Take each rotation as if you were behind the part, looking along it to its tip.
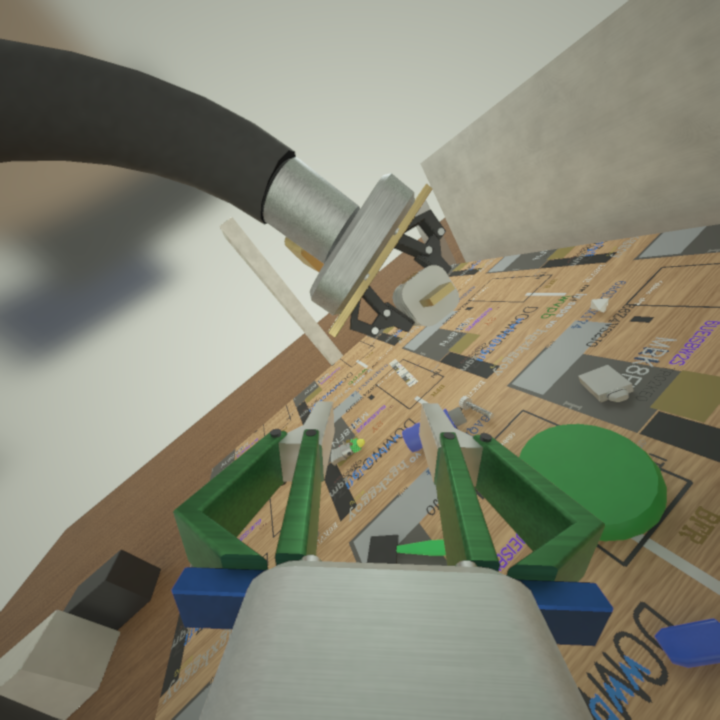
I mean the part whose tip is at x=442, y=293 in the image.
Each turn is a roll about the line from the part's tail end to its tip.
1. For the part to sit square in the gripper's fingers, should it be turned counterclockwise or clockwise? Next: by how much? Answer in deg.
18 deg clockwise
